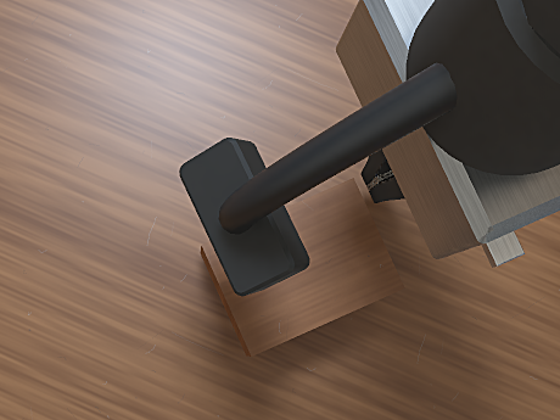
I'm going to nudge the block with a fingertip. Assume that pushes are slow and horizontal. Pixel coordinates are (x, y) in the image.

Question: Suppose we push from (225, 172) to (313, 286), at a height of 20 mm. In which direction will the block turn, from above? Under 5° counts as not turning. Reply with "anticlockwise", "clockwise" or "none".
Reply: none
